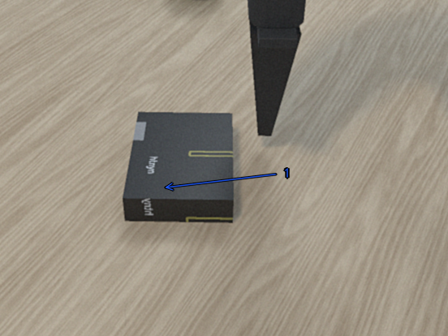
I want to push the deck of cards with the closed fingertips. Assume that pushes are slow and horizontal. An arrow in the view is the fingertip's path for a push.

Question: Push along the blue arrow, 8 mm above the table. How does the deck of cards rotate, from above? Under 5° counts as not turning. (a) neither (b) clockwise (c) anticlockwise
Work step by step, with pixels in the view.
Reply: The push goes from (275, 174) to (166, 187).
In the view, it goes mostly left.
The center of mass is at (182, 163).
The push's line passes below the center of mass.
Pushing left, below the center of mass, turns it clockwise.
Answer: b
